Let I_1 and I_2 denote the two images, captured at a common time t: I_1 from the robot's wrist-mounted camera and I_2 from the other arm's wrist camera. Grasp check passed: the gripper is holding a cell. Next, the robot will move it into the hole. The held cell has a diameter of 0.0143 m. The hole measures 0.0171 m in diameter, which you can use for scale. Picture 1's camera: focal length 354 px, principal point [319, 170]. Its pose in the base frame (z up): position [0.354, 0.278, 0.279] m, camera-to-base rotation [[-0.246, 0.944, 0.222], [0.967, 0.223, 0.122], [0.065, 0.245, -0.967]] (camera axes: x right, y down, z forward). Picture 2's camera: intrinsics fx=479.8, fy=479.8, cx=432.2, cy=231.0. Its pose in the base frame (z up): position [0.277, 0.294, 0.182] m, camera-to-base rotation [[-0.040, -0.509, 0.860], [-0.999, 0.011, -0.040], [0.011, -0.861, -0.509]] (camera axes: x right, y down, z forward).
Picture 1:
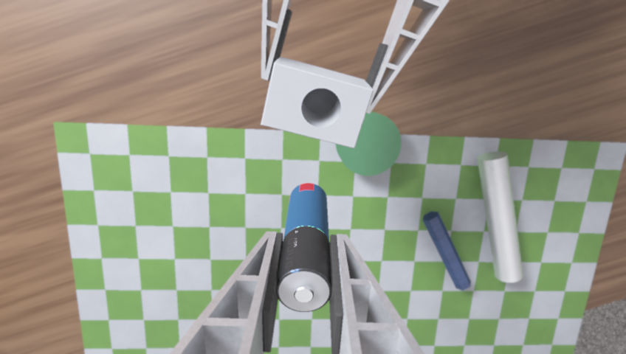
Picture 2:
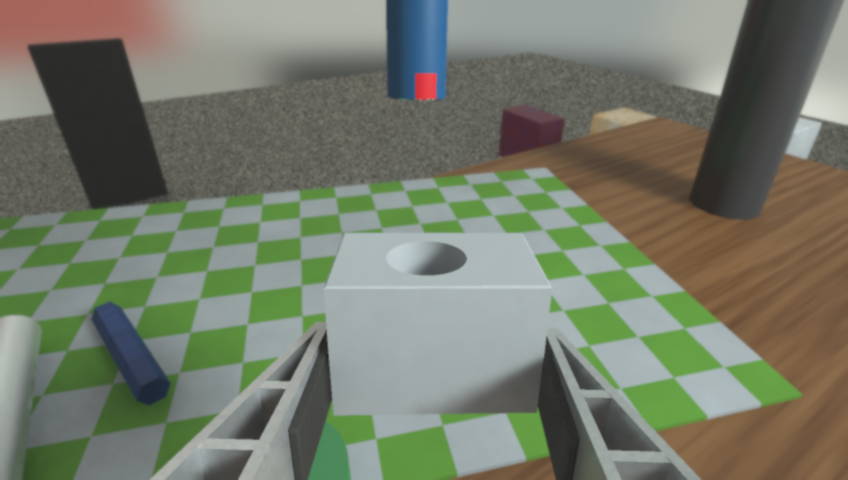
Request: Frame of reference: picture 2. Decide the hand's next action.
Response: Move the cell 2.5 mm right and 29.2 mm toward the camera. Then slide it straight in.
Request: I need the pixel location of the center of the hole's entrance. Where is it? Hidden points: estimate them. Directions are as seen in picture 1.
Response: [321, 108]
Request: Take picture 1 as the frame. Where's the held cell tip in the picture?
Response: [308, 199]
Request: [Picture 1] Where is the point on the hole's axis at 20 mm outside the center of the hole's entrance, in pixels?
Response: [322, 119]
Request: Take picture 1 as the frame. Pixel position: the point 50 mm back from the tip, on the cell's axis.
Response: [304, 292]
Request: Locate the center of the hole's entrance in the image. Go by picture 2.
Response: [426, 257]
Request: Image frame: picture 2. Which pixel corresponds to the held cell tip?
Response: [416, 98]
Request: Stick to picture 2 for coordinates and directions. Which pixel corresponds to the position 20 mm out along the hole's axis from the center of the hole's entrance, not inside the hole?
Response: [427, 164]
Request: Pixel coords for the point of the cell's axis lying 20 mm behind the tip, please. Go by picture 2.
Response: [417, 8]
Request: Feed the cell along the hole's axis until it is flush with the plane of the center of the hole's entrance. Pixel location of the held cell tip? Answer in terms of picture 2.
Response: [416, 211]
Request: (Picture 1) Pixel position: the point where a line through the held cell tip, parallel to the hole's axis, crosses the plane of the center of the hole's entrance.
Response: [309, 170]
